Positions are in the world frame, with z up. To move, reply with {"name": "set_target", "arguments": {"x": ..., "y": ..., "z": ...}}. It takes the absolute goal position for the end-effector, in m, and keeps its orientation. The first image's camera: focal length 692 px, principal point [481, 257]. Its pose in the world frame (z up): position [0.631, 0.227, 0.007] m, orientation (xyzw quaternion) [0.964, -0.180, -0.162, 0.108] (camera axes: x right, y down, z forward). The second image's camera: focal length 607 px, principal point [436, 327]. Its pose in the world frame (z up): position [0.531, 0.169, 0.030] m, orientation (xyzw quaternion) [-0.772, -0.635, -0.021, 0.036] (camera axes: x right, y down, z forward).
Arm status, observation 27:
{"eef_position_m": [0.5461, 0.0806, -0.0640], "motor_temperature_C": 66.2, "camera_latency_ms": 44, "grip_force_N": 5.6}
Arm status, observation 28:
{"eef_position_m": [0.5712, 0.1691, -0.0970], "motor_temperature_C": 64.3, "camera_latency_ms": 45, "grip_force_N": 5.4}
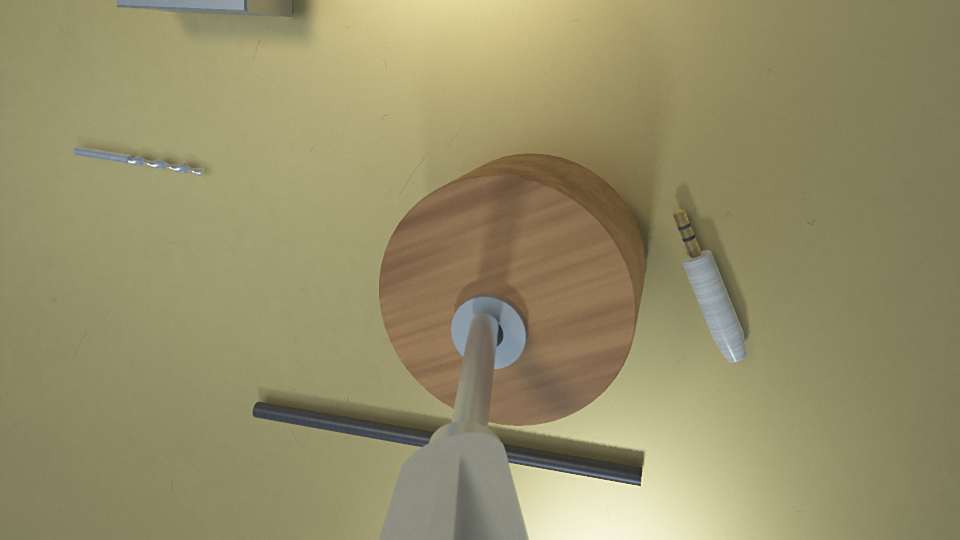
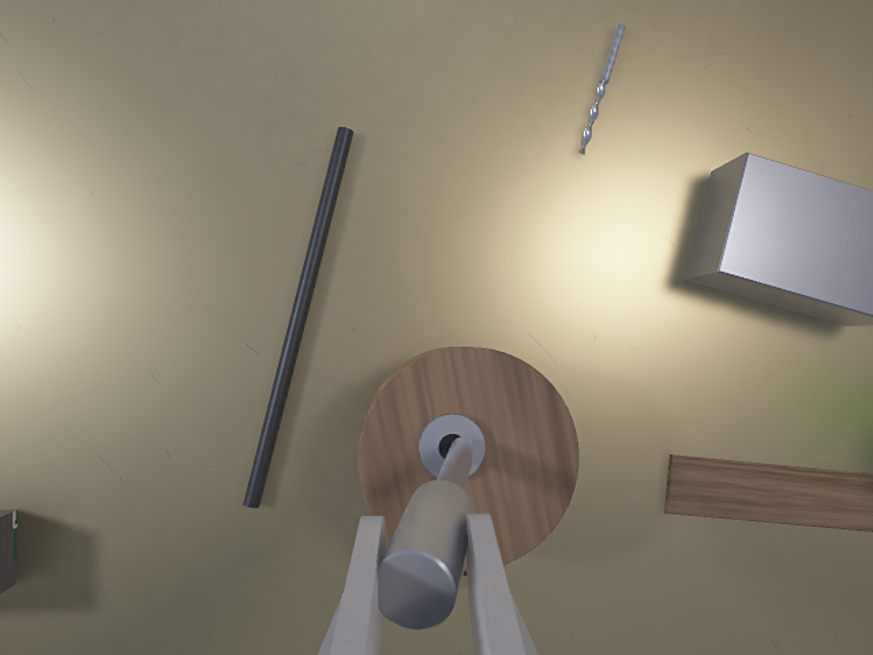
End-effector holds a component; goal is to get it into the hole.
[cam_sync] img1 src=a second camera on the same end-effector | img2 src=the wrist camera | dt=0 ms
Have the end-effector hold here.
{"name": "set_target", "arguments": {"x": 0.5712, "y": 0.1691, "z": -0.0970}}
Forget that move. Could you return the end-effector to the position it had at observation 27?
{"name": "set_target", "arguments": {"x": 0.5461, "y": 0.0806, "z": -0.0640}}
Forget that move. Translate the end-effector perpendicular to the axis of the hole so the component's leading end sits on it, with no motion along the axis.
{"name": "set_target", "arguments": {"x": 0.5705, "y": 0.1661, "z": -0.0970}}
